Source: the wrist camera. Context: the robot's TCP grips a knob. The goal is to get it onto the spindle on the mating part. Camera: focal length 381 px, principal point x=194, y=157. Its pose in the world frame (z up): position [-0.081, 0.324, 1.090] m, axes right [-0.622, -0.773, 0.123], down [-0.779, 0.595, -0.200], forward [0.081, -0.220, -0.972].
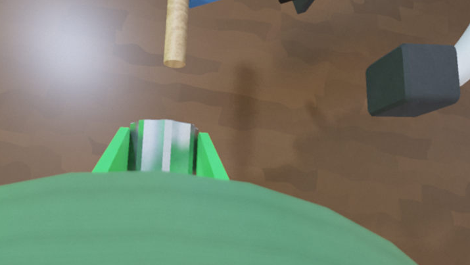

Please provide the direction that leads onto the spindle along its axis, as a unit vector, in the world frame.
[0.75, -0.66, 0.08]
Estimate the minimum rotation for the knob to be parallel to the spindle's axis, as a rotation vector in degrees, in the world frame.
[0, 0, 0]
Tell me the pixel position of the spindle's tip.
x=174, y=63
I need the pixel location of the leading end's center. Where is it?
x=164, y=126
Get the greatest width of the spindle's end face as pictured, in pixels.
22
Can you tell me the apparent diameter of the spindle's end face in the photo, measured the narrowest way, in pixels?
8
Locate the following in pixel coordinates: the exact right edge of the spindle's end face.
x=185, y=64
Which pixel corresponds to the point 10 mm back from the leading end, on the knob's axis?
x=163, y=151
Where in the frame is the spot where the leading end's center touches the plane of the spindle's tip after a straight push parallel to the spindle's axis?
x=168, y=63
